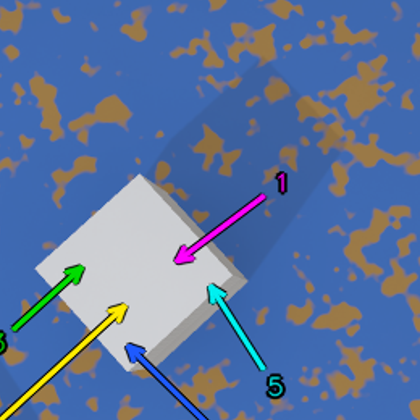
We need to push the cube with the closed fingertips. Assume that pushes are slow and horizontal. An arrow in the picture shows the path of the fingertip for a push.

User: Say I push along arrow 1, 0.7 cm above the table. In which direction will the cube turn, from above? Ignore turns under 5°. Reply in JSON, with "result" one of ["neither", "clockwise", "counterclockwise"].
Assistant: {"result": "neither"}
